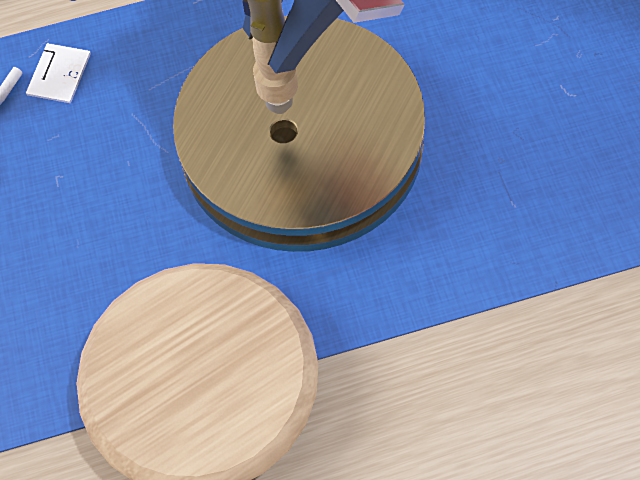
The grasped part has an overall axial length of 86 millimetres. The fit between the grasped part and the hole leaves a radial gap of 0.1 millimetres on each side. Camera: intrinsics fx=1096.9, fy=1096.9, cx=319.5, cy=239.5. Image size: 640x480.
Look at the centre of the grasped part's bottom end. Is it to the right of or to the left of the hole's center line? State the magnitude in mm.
0.1 mm left
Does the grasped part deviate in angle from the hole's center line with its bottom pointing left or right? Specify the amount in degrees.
0°
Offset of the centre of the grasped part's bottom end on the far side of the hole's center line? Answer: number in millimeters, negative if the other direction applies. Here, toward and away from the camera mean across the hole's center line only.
-0.1
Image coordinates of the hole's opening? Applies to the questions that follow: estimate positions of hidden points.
(283, 130)
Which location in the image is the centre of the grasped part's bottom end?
(280, 107)
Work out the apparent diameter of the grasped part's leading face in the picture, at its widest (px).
16
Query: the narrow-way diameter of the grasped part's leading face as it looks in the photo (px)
14
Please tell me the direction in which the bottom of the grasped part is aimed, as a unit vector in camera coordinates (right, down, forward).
[0.05, 0.44, 0.90]
